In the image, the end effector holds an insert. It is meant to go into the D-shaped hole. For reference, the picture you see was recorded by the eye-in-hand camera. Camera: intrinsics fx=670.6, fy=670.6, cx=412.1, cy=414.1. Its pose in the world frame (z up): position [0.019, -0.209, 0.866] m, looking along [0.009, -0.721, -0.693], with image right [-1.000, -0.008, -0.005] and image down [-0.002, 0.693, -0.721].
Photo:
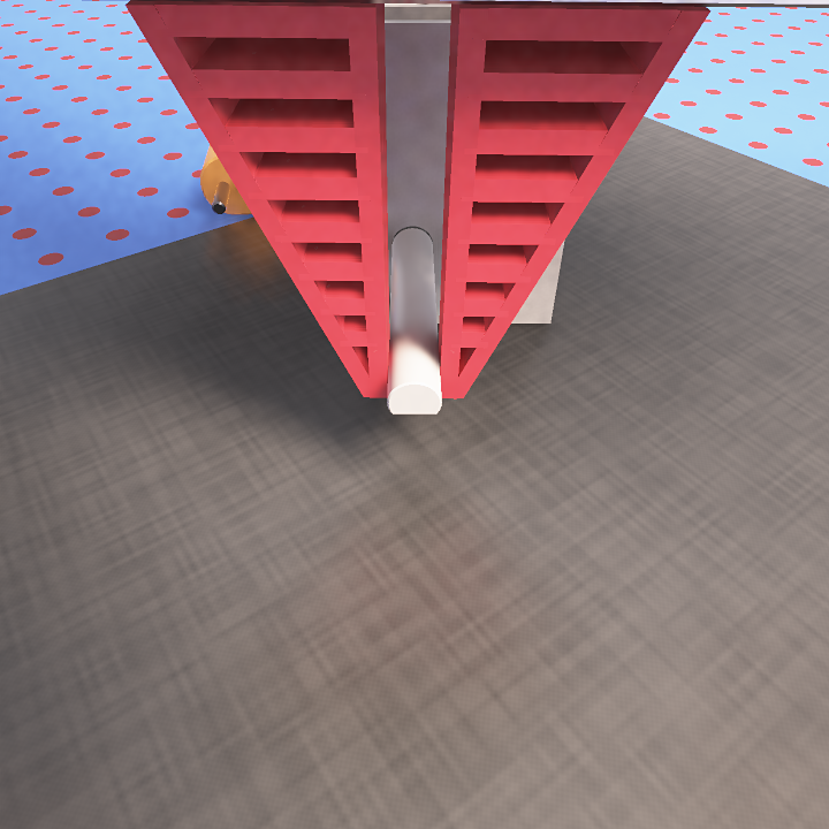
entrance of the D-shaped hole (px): [412, 245]
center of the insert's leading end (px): [412, 246]
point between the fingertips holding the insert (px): [413, 378]
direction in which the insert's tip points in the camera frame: [-0.01, -0.68, 0.74]
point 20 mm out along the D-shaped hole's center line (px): [411, 288]
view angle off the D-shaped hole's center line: 30 degrees
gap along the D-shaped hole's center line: 3.2 mm
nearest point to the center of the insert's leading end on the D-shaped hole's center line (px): [412, 251]
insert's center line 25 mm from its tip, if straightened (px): [411, 303]
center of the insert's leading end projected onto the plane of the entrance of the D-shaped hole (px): [412, 239]
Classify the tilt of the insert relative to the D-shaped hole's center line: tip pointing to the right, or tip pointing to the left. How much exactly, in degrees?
1 degree left
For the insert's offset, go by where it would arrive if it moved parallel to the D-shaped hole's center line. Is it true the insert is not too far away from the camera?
Yes
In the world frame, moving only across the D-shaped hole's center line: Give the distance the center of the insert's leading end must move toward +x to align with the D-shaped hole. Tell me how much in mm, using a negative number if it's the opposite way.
0.0
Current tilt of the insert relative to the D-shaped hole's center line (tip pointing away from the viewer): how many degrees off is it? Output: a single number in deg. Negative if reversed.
1
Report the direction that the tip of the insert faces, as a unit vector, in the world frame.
[0.02, -1.00, -0.02]
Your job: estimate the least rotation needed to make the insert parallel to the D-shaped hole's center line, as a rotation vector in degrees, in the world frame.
[-1, 0, -1]
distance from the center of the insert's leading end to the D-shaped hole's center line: 1.5 mm
